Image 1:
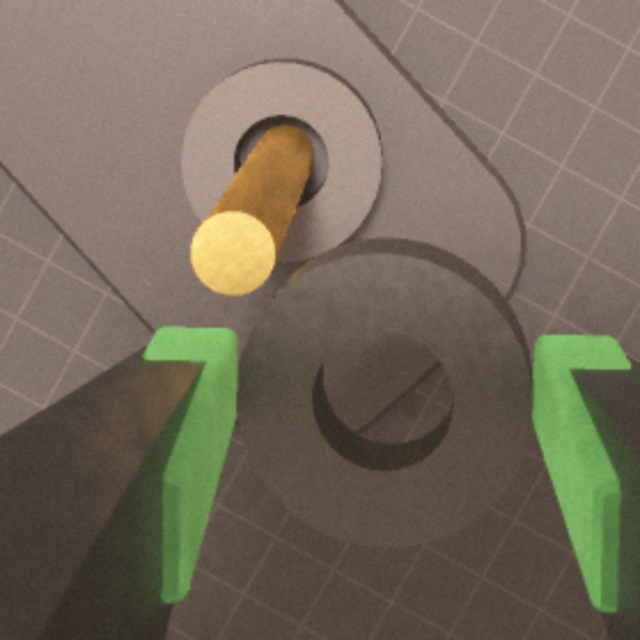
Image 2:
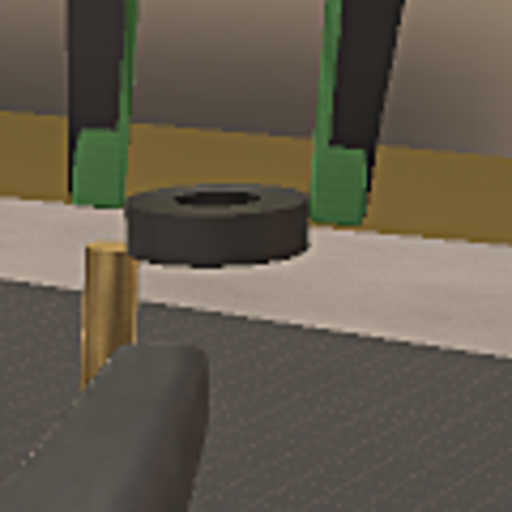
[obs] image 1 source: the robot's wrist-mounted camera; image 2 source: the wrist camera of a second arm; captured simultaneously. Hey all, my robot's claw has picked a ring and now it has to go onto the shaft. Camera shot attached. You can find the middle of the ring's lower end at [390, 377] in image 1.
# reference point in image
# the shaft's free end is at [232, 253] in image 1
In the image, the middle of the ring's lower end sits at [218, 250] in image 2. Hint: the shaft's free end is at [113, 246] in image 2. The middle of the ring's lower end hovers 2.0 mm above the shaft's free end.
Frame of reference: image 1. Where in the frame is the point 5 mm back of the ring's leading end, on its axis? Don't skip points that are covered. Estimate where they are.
[384, 395]
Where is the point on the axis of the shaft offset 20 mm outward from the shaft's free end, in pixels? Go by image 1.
[201, 312]
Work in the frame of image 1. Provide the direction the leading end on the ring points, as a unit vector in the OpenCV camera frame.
[0.11, -0.05, 0.99]
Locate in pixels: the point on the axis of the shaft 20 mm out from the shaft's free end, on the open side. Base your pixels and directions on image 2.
[120, 91]
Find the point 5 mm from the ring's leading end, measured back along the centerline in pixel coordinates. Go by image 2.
[217, 210]
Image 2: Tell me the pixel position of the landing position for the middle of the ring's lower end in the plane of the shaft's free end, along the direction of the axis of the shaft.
[217, 265]
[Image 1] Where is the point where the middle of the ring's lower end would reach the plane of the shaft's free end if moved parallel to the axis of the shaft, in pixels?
[390, 370]
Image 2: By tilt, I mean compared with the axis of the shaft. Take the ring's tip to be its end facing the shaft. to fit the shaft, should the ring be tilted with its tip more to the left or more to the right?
left
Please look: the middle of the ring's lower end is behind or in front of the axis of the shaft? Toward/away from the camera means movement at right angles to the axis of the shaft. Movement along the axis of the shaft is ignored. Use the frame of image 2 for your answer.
In front
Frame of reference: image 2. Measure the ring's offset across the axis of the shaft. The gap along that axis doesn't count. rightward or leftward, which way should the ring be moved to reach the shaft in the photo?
leftward
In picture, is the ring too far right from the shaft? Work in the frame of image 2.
Yes
